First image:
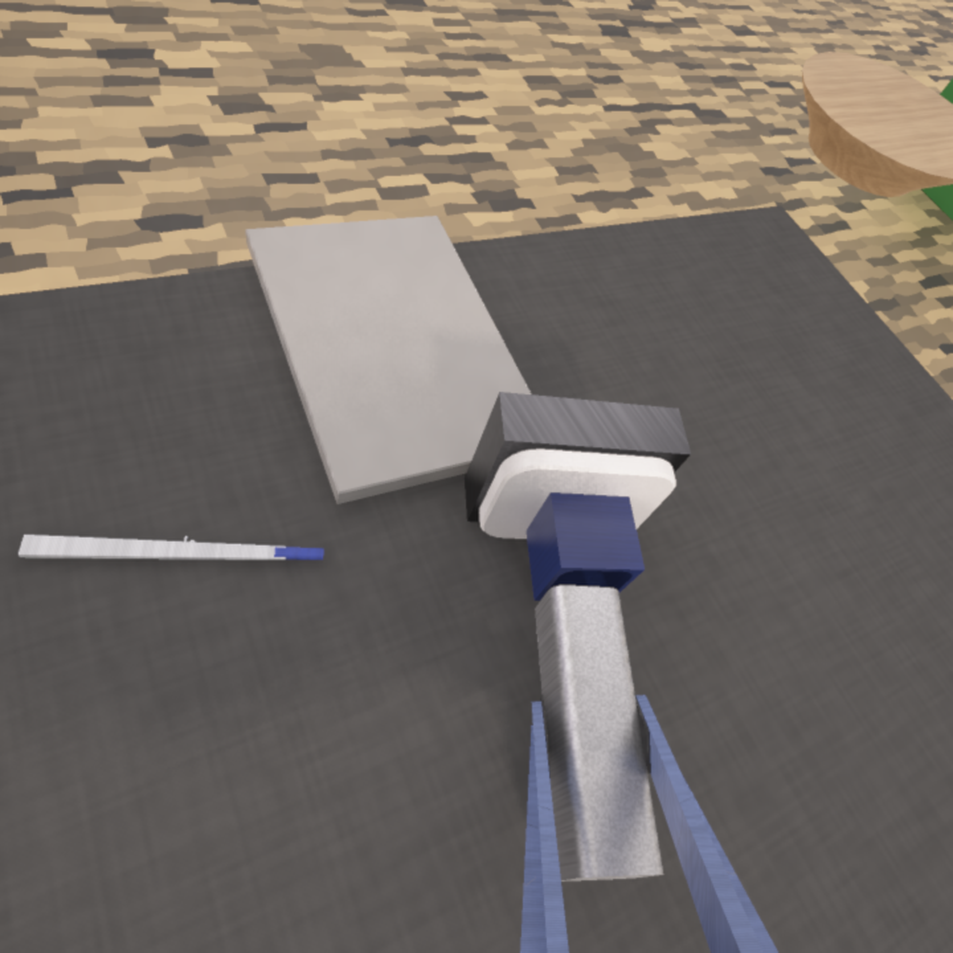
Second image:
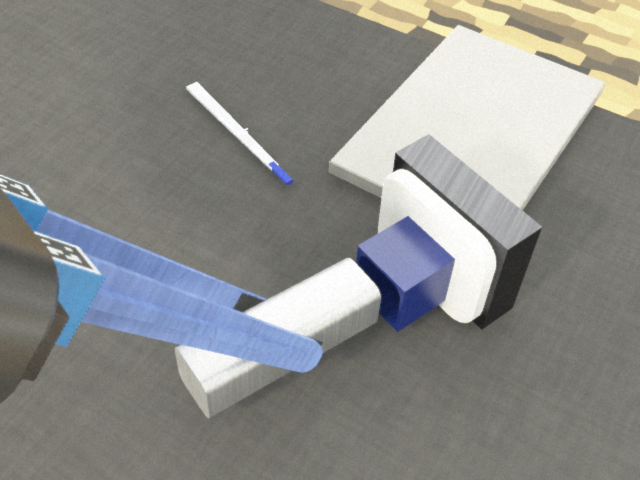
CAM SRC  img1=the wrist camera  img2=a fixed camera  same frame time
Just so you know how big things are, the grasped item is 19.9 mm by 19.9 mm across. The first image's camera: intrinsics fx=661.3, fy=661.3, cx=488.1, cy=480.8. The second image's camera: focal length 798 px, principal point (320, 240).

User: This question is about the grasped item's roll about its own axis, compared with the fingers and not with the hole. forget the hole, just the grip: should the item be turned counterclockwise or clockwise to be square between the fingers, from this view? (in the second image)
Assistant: counterclockwise
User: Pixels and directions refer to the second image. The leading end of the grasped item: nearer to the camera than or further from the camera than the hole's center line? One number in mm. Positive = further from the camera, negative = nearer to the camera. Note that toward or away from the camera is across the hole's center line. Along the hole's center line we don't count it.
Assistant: 2.7
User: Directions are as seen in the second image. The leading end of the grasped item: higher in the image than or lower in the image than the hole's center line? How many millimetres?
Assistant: higher, 2.7 mm
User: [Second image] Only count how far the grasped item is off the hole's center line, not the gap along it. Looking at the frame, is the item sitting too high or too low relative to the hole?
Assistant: Too high
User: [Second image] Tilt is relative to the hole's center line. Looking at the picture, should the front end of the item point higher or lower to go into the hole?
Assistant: higher
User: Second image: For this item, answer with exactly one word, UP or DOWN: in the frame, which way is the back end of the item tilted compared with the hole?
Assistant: UP
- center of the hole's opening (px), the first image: (587, 585)
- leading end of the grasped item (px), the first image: (575, 601)
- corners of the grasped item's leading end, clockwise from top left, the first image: (552, 584), (623, 588), (596, 616), (531, 613)
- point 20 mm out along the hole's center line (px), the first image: (598, 656)
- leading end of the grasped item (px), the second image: (361, 290)
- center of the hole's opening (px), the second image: (377, 289)
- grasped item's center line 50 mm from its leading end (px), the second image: (236, 359)
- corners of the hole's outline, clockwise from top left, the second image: (360, 250), (401, 291), (395, 327), (356, 287)
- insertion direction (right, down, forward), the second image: [0.79, -0.46, 0.40]
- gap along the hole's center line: 4.2 mm
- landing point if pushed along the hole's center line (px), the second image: (370, 284)
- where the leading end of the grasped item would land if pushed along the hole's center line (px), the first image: (573, 587)
